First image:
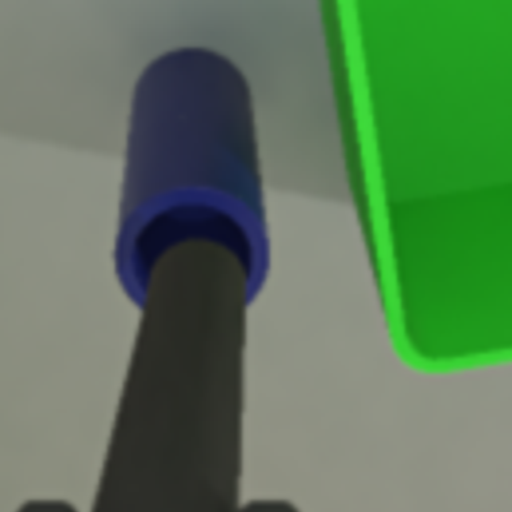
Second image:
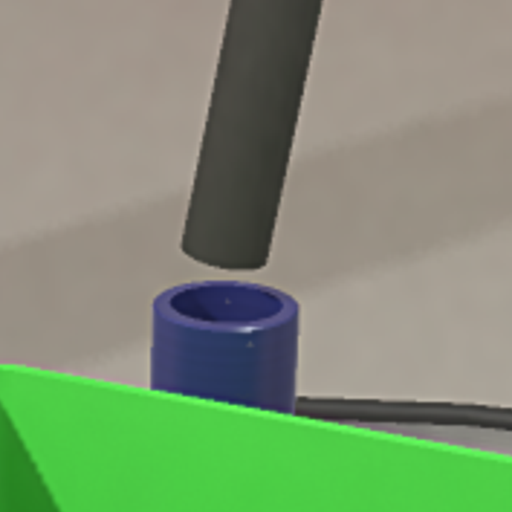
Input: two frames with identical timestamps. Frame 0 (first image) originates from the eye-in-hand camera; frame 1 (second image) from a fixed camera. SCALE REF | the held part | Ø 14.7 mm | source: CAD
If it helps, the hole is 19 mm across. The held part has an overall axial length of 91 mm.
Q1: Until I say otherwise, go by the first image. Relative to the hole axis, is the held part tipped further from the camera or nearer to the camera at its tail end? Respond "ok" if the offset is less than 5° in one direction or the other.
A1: Nearer
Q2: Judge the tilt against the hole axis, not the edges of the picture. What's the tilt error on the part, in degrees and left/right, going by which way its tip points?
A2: 3° right
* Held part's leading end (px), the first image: (198, 286)
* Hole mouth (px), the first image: (192, 259)
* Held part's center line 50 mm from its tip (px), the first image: (179, 419)
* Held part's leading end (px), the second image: (224, 253)
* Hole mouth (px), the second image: (226, 303)
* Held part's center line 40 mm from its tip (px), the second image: (271, 25)
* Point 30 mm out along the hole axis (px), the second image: (233, 130)
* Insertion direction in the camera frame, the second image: [-0.05, 0.97, 0.22]
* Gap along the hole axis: 9 mm
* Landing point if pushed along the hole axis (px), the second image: (222, 304)
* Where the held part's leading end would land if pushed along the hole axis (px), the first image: (198, 260)
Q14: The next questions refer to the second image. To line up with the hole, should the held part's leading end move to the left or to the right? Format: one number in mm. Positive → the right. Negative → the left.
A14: 1
